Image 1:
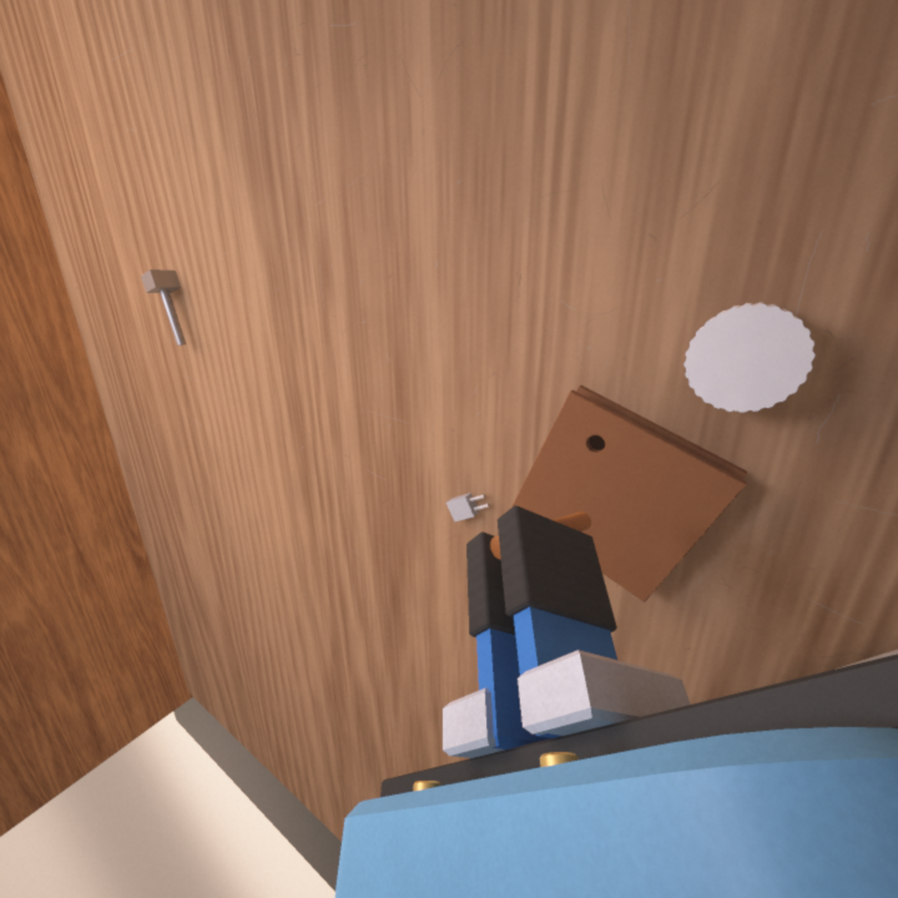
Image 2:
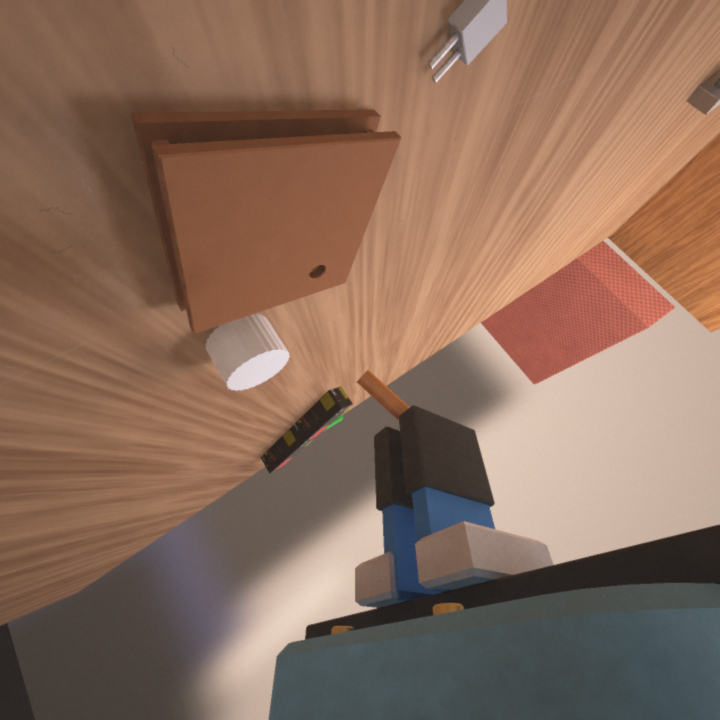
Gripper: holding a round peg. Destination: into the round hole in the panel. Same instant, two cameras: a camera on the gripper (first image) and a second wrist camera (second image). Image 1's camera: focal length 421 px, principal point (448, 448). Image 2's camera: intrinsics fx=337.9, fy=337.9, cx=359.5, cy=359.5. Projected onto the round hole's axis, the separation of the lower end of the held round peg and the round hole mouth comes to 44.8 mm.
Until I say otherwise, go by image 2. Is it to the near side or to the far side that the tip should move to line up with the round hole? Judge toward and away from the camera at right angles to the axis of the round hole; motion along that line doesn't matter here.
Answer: Far side
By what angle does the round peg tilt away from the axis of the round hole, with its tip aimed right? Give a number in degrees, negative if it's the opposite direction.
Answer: -12
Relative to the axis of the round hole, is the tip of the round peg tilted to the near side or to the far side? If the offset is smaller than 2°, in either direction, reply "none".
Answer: Near side
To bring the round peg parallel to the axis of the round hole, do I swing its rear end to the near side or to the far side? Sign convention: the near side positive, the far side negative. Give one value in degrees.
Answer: 14
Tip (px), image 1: (582, 521)
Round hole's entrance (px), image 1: (595, 444)
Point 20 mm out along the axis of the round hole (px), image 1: (578, 460)
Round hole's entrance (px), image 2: (317, 272)
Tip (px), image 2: (362, 375)
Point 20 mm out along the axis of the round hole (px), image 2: (346, 312)
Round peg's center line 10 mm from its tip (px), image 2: (385, 397)
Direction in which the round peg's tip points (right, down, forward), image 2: [-0.74, -0.67, 0.03]
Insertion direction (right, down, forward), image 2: [-0.56, -0.79, 0.26]
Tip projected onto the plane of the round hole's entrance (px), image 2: (290, 273)
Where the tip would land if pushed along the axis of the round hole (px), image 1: (620, 470)
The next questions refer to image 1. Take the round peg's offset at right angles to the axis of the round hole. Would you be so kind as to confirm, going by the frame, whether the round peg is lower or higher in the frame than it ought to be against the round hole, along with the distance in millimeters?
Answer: Lower, 8.2 mm
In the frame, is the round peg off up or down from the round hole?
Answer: down
